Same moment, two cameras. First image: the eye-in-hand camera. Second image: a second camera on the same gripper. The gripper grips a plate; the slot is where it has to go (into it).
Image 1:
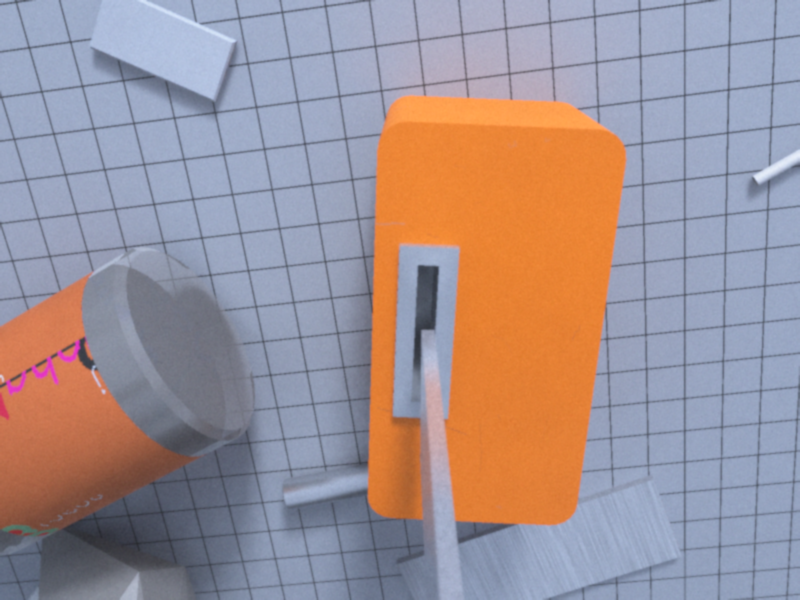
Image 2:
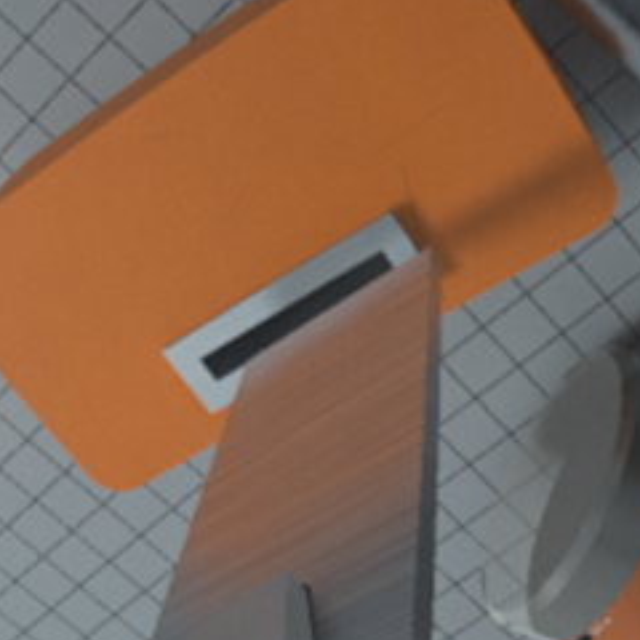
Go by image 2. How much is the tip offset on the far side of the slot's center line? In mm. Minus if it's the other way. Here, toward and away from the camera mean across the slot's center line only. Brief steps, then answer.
Image 2: tip at (341, 311), slot at (296, 317)
Image 1: tip at (427, 397), slot at (424, 336)
Let g be the gap along the axis, d the offset away from image 2's camera, and s the offset to the right in image 2
s ≈ 6.4 mm
In image 2 it looks -2.2 mm out along the axis: 0.43 g + 0.9 d - 0.04 s = -2.2
In image 1 it looks 13.5 mm out along the axis: 0.4 g - 0.68 d + 0.62 s = 13.5
Solving: g = 11.1 mm, d = -7.5 mm
Answer: -7.5

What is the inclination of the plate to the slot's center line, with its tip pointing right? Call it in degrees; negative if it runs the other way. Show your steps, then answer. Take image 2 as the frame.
Tip at (341, 311)
50 mm back along its center line: (302, 503)
If it were straight, that would be at (313, 508)
The difference has a component of 12.0 px left
At about 9.56 px/mm, that's 12.0 / 9.56 = 1.3 mm
Its rear end leans asin(1.3 / 50) = 1° that way, so its tip points right
Answer: +1

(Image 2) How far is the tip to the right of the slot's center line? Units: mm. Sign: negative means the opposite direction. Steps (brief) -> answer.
Tip at (341, 311), slot at (296, 317)
Gap along the axis ≈ 11.2 mm
Pushed straight in, it lands at (346, 281)
Its miss has a component of 42.4 px right
Scale that way ≈ 6.6 px/mm
Offset = 42.4 / 6.6 = 6.4 mm
Answer: +6.4

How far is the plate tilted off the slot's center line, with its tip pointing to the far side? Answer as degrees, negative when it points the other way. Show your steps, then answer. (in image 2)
If it were straight, the plate would be seen about 24° from end-on
It's seen about 24° from end-on
Its rear end leans 24 - 24 = 0°
Answer: 0

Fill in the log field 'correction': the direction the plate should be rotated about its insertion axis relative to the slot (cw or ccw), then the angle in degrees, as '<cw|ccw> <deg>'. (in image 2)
cw 2

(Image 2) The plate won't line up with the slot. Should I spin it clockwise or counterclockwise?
Spin it 2° clockwise.
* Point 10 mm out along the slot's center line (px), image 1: (425, 354)
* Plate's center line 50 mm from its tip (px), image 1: (437, 541)
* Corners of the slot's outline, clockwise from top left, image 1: (417, 264), (439, 265), (431, 402), (411, 401)
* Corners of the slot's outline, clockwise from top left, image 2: (198, 359), (382, 249), (399, 274), (216, 381)
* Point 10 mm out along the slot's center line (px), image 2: (289, 346)
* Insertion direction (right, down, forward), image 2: [0.10, -0.56, 0.83]
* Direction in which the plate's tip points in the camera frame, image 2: [0.12, -0.54, 0.83]
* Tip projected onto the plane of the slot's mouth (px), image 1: (426, 374)

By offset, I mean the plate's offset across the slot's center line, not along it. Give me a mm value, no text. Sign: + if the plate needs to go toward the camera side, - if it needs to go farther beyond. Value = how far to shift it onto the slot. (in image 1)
9.8

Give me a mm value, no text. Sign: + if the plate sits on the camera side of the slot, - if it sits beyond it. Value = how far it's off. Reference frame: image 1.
-9.8
